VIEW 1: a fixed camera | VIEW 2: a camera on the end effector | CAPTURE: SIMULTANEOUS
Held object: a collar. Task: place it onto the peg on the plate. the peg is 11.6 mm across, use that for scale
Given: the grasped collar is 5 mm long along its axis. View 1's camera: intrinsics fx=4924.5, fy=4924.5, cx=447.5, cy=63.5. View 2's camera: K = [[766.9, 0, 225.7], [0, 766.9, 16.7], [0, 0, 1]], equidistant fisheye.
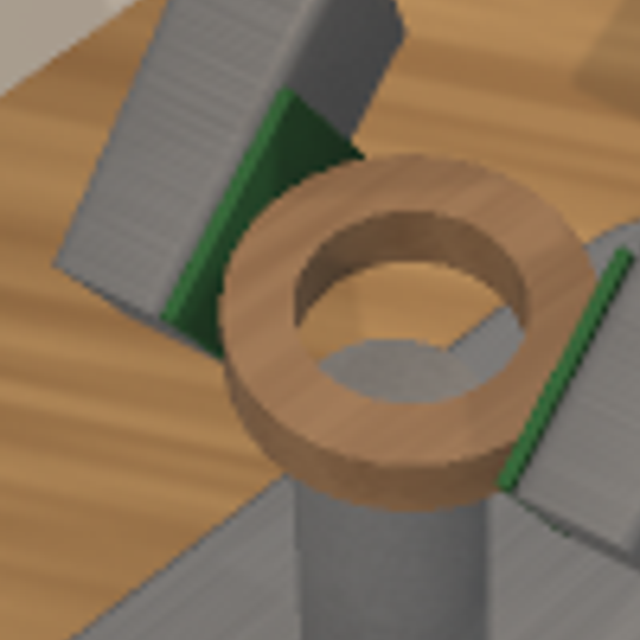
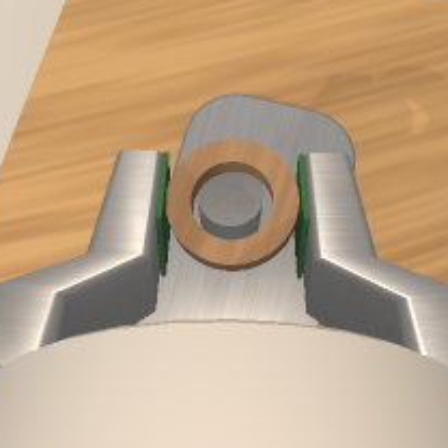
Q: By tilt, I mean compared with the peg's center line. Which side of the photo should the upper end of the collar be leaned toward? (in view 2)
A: The right.

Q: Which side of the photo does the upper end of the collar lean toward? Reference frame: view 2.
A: The left.

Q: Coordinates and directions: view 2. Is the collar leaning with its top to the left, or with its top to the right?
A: Top to the left

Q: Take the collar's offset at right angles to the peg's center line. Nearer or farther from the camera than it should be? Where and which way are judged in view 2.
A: nearer

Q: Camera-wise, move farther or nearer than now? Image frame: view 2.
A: Farther
